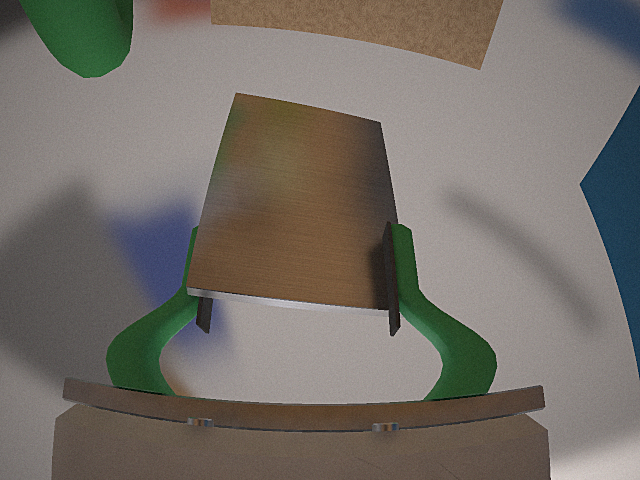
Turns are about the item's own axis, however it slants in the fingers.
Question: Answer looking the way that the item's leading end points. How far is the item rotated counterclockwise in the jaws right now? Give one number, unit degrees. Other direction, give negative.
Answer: -15
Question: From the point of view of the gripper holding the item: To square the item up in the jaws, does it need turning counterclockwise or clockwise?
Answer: counterclockwise
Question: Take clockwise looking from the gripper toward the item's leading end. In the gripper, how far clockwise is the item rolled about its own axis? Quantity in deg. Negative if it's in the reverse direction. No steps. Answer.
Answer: 15
